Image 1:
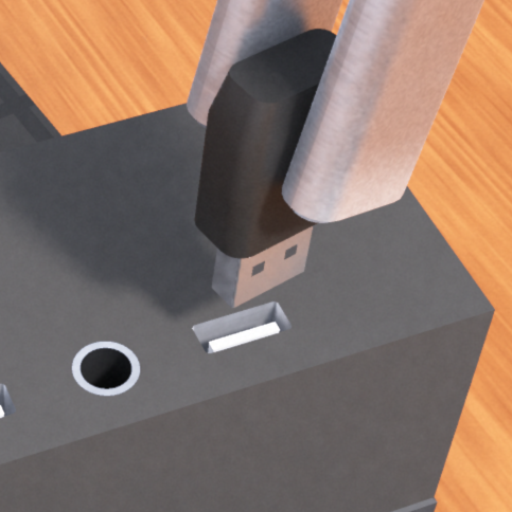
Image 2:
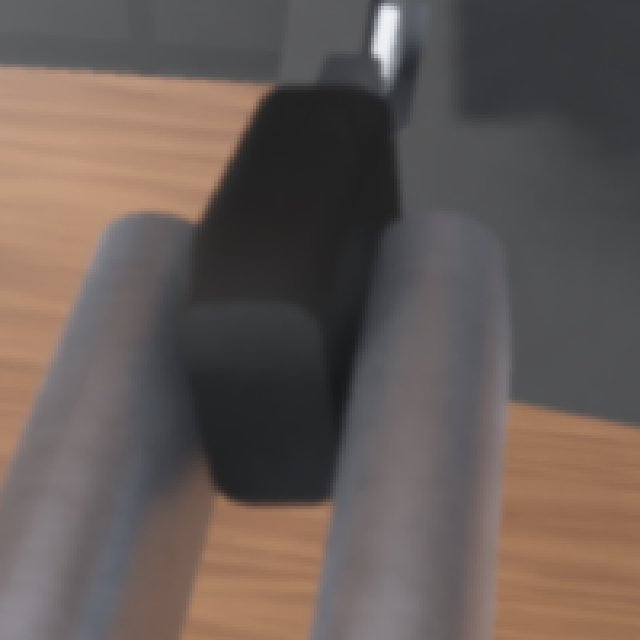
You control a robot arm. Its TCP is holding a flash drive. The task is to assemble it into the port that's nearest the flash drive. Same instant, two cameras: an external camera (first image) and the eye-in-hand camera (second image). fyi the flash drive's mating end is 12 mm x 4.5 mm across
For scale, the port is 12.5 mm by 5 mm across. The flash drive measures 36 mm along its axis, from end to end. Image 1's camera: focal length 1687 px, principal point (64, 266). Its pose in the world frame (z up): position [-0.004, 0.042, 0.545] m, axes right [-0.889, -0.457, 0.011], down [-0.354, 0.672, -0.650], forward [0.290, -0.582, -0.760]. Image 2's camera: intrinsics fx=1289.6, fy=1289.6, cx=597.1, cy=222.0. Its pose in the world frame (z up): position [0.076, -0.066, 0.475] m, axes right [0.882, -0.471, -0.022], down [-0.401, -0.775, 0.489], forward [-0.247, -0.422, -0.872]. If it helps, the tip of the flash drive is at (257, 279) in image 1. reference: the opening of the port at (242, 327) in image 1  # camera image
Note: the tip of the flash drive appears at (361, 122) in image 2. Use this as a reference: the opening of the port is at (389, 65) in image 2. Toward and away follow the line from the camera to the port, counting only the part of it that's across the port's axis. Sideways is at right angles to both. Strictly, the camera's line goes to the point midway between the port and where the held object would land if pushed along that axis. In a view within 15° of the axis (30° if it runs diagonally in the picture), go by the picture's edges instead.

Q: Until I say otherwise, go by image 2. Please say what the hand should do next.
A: Swing the flash drive's tail end 2° to the left, pivoting on its tip. Turn it 14° clockwise, as seen from its tail end. Shift the flash drive 0.001 m toward the viewer. Then push it straight in.
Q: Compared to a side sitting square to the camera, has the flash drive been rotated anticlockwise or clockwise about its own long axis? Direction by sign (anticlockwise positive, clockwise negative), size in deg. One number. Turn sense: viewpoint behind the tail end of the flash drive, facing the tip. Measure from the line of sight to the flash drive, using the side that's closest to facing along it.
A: 22
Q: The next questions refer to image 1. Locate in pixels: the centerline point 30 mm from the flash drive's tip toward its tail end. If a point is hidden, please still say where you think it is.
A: (288, 104)
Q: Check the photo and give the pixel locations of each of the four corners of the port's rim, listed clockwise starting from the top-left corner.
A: (191, 326), (276, 300), (293, 328), (206, 354)
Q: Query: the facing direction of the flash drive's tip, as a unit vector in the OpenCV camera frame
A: [-0.03, 0.68, 0.73]
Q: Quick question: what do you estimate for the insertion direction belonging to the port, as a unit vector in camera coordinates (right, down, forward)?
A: [-0.01, 0.65, 0.76]
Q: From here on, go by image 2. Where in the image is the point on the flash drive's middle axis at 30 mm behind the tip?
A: (284, 347)
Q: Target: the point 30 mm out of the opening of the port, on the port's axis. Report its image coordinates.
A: (316, 237)
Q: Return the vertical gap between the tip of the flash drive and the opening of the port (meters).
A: 0.010 m
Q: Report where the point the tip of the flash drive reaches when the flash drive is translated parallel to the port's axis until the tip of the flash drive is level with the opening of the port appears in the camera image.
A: (382, 74)
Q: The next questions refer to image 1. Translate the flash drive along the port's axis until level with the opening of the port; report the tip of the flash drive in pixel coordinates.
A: (250, 327)
